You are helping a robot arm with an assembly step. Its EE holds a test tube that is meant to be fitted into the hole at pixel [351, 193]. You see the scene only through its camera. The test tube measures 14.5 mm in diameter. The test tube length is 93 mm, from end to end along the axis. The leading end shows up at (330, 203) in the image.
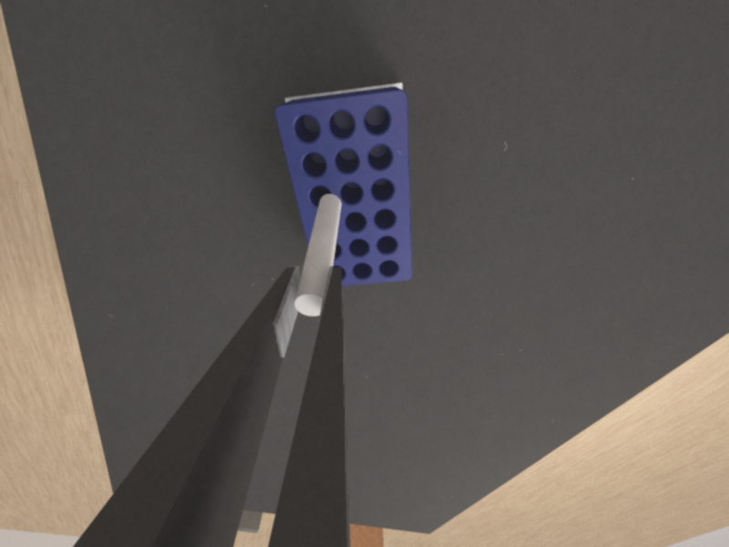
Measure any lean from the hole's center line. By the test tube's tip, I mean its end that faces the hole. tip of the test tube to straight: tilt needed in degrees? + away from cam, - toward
+8°
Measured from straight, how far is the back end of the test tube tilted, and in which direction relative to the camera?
8°, away from the camera
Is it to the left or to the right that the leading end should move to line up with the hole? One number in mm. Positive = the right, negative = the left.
+13.7
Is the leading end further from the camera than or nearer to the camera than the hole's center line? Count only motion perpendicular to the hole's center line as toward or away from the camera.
Nearer
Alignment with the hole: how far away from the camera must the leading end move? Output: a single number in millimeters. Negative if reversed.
+5.0
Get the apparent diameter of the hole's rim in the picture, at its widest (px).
22 px
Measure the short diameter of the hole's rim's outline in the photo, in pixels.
21 px
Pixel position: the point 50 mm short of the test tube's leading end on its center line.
(322, 247)
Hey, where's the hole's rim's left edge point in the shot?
(340, 191)
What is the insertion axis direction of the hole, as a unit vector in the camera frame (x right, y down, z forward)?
[0.00, -0.56, 0.83]
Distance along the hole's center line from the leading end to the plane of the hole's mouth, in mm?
40.2 mm
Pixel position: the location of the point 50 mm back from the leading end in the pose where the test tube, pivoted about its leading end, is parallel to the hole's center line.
(322, 237)
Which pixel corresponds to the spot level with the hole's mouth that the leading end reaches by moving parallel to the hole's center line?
(335, 184)
